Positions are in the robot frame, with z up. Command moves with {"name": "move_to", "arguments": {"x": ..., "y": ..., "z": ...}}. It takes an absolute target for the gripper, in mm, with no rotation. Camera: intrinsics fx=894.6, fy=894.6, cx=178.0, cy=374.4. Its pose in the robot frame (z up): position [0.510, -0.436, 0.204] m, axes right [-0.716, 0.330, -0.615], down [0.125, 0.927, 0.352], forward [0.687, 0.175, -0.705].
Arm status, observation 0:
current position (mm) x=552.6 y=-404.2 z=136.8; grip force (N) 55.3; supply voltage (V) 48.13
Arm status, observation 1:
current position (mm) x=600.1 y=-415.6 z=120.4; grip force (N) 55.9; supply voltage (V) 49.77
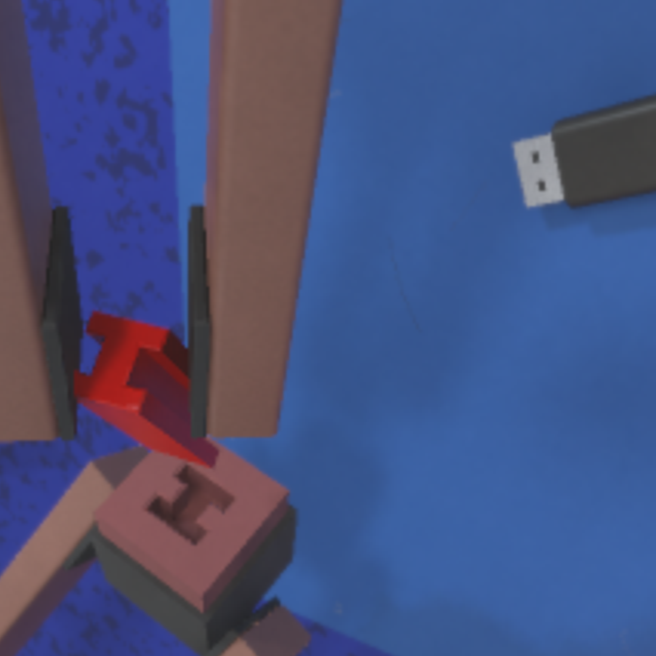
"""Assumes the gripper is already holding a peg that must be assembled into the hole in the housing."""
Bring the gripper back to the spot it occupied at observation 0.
{"name": "move_to", "arguments": {"x": 552.6, "y": -404.2, "z": 136.8}}
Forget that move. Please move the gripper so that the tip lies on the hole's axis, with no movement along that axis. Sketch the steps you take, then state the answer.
Now at x=600.1 y=-415.6 z=120.4
Move by x=1.3 y=-0.3 z=1.2
x: 600.1 + 1.3 = 601.4
y: -415.6 - 0.3 = -415.9
z: 120.4 + 1.2 = 121.6
Answer: {"name": "move_to", "arguments": {"x": 601.4, "y": -415.9, "z": 121.6}}
